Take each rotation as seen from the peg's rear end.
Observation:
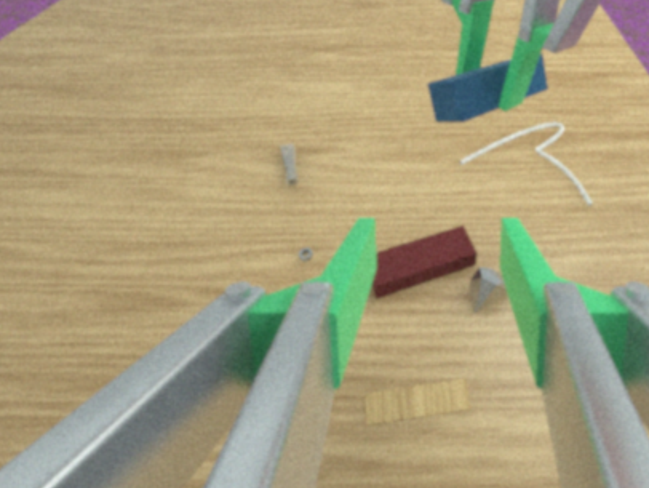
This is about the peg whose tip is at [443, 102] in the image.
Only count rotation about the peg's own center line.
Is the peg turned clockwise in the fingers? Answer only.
yes
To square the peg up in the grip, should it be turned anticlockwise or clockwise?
anticlockwise
